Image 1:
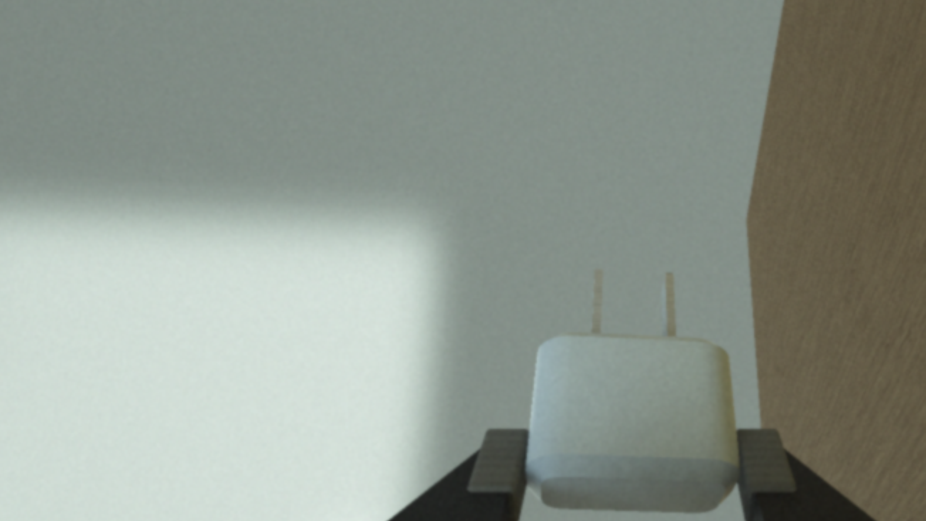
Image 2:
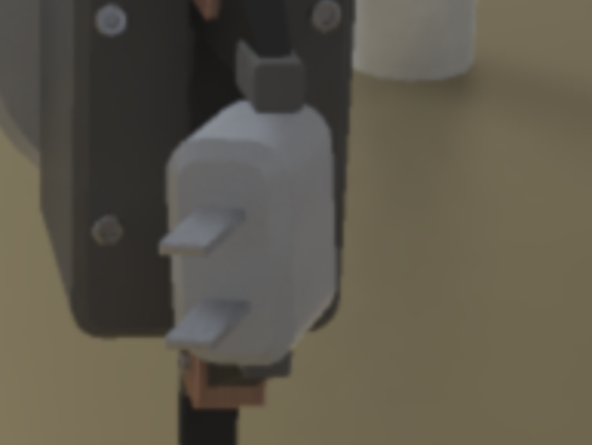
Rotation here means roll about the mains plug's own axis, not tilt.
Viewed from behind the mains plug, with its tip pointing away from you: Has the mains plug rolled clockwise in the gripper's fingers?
Yes
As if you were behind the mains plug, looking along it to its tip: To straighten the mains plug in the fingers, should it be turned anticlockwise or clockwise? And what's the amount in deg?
4.8° anticlockwise
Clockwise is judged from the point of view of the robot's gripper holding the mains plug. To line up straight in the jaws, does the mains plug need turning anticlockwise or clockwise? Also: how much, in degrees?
4.8° anticlockwise
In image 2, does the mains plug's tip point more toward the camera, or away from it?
Toward
